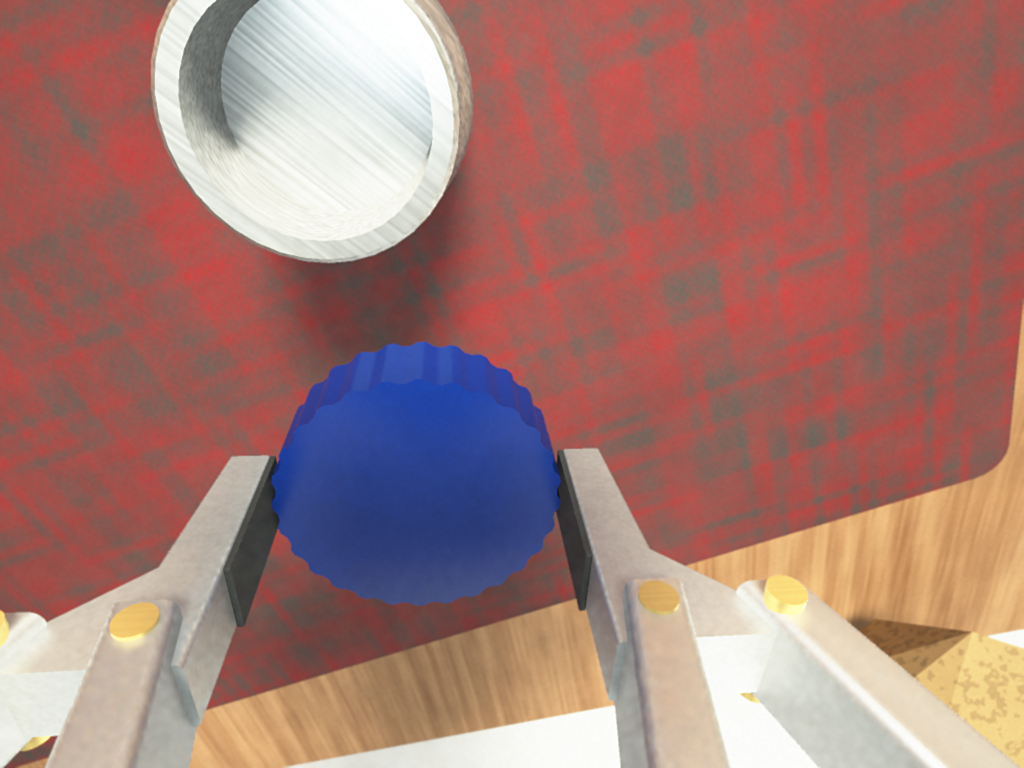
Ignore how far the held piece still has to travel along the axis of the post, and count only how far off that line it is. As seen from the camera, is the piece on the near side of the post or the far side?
far
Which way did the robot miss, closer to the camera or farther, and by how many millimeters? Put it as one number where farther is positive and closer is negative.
+47.0 mm
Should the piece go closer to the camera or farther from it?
Closer
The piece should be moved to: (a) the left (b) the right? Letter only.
a
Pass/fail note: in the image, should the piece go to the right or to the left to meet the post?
To the left
